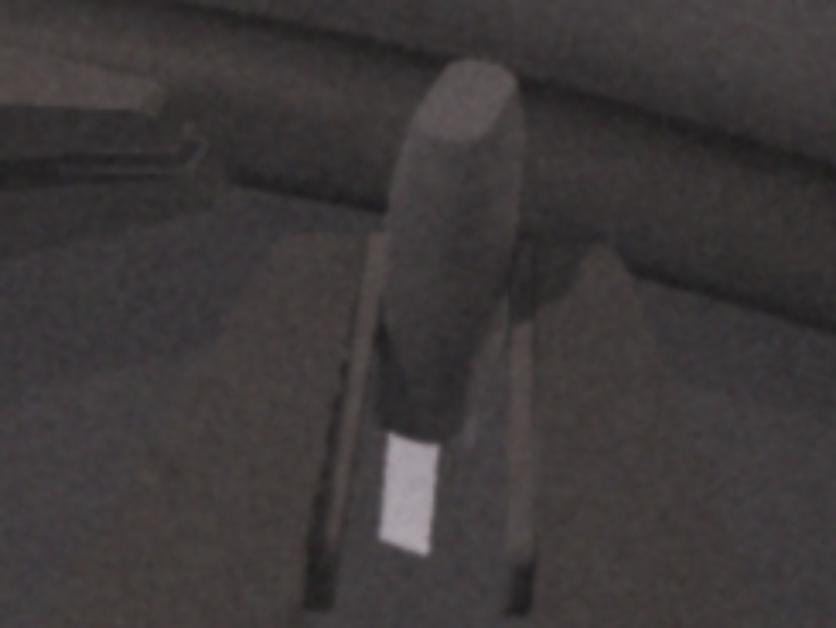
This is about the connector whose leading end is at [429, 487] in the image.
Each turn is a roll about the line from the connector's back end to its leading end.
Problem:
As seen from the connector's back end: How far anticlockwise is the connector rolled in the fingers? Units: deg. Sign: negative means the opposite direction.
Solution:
-18
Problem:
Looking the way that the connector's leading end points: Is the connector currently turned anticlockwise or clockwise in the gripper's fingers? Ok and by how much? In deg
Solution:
clockwise, 18°
